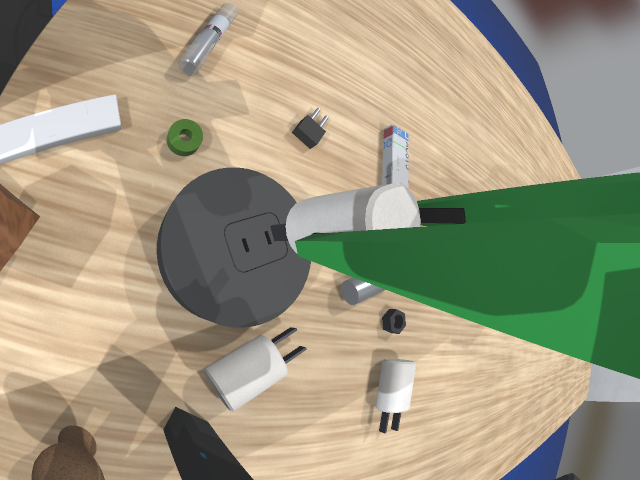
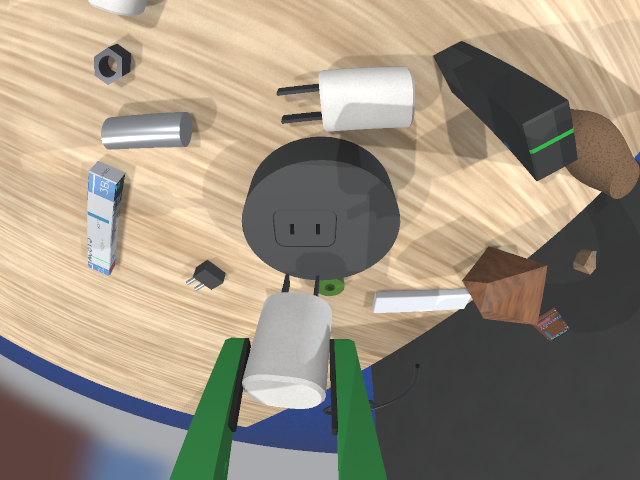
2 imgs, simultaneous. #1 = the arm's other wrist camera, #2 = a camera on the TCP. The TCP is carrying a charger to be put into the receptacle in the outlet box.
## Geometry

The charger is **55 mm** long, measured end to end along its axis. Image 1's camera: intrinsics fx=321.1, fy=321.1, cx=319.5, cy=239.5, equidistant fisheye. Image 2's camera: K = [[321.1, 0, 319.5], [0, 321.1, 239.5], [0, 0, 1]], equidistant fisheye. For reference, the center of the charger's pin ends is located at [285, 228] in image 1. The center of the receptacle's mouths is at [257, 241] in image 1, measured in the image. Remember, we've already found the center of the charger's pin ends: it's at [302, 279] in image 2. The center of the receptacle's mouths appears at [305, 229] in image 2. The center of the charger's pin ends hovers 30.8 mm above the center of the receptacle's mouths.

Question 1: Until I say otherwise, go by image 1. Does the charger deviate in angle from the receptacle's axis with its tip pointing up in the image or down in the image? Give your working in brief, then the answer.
Tip at [285, 228]
50 mm back along its center line: [386, 221]
If it were straight, that would be at [370, 197]
The difference has a component of 27.7 px down in the image
At about 3.52 px/mm, that's 27.7 / 3.52 = 7.9 mm
Its rear end leans asin(7.9 / 50) = 9° that way, so its tip points up in the image
So: Up
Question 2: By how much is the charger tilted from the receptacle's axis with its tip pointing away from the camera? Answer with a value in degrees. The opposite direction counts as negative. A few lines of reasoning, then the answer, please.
If it were straight, the charger would be seen about 30° from end-on
It's seen about 35° from end-on
Its rear end leans 35 - 30 = 5° away from the camera, so its tip points towards the camera
So: -5
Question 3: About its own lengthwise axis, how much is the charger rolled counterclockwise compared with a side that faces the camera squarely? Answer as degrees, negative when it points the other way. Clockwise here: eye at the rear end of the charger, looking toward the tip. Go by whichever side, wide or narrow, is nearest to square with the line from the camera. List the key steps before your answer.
Across its tip, its midline runs from [283, 221] to [287, 236]
Square to the camera, that would run from [285, 220] to [286, 236]
So it's rolled about 12° counterclockwise
So: 12
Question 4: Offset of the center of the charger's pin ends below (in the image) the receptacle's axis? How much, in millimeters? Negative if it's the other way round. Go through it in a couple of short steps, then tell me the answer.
Tip at [285, 228], receptacle at [257, 241]
Gap along the axis ≈ 30.8 mm
Pushed straight in, it lands at [256, 239]
Its miss has a component of 1.9 px up in the image
Scale that way ≈ 2.05 px/mm
Offset = 1.9 / 2.05 = 0.9 mm
So: -0.9
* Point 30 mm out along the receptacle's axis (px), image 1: [285, 231]
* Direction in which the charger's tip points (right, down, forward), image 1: [-0.66, 0.02, 0.75]
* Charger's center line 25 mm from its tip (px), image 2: [294, 324]
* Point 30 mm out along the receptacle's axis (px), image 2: [302, 276]
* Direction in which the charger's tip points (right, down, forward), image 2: [0.08, -0.57, 0.82]
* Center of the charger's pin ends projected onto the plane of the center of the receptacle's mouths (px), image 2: [305, 230]
